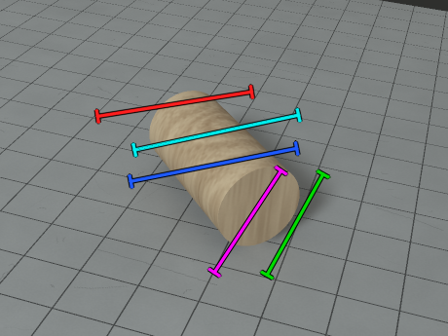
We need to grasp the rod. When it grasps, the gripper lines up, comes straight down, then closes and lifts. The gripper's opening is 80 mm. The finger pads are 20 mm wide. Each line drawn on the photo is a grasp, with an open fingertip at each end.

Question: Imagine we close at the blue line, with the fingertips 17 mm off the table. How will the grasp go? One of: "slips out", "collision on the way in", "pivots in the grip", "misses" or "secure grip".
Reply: secure grip
